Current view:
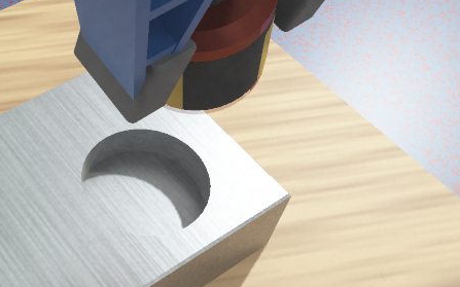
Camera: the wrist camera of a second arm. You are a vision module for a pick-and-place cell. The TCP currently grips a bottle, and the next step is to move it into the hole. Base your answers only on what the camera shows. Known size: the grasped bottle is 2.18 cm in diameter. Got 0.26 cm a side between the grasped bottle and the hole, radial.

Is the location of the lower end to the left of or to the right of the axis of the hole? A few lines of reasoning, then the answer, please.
Lower end at (195, 60), hole at (145, 179)
Gap along the axis ≈ 39.0 mm
Pushed straight in, it lands at (162, 191)
Its miss has a component of 19.0 px to the right
Scale that way ≈ 4.87 px/mm
Offset = 19.0 / 4.87 = 3.9 mm
Final answer: right
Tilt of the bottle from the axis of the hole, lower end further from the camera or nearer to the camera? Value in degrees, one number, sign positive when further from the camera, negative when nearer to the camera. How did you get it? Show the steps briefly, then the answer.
If it were straight, the bottle would be seen about 45° from end-on
It's seen about 29° from end-on
Its rear end leans 45 - 29 = 16° nearer to the camera, so its lower end points further from the camera
Final answer: +16
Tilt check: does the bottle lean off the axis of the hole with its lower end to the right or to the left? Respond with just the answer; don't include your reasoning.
right
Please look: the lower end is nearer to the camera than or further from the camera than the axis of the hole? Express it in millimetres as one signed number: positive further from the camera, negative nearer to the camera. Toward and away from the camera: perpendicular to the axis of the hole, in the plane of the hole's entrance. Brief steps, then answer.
Lower end at (195, 60), hole at (145, 179)
Gap along the axis ≈ 39.0 mm
Pushed straight in, it lands at (162, 191)
Its miss has a component of 7.4 px nearer to the camera
Scale that way ≈ 3.94 px/mm
Offset = 7.4 / 3.94 = 1.9 mm
Final answer: -1.9
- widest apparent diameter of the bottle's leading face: 110 px
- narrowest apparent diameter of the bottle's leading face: 94 px
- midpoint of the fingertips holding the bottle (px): (197, 33)
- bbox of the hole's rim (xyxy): [81, 129, 210, 235]
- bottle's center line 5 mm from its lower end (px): (196, 44)
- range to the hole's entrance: 15.6 cm
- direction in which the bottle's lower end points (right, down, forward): [0.17, 0.40, 0.90]
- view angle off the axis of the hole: 35°
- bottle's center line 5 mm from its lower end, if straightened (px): (201, 38)
